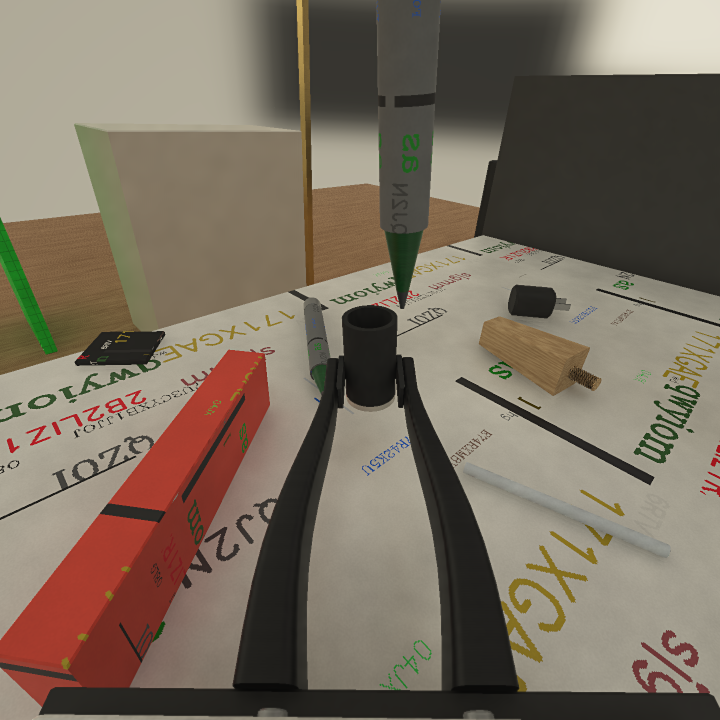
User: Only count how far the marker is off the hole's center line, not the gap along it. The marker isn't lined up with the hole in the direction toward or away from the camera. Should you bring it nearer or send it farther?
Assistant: Nearer
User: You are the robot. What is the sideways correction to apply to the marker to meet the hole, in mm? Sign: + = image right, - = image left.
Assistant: -12.0 mm
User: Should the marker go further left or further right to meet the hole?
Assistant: left
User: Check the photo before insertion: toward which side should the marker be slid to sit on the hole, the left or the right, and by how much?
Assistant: The left, 12.0 mm
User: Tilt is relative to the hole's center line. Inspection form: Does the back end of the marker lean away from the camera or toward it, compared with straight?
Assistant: The back end leans 3° toward the camera.
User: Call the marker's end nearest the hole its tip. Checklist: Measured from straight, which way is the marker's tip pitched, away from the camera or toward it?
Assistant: The tip is pitched 3° away from the camera.
